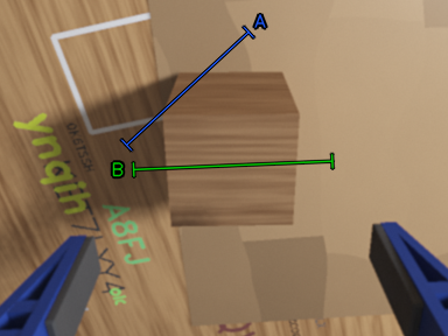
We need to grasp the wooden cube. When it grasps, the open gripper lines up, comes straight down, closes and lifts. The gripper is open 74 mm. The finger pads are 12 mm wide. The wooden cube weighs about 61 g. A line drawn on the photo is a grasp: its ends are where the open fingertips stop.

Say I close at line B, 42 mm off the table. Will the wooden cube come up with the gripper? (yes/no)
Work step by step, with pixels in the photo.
Open fingertips: [133, 169] and [332, 161]
Way in: clear.
The fingers overlap it by 4 mm from their tips.
Width at the pads: 46 mm
Once gripped, the pads press on it head-on.
Weight: about 61 g
Center of mass: [231, 142], 1 mm horizontally from the middle of where it's gripped
The pads can hold that.
Answer: yes
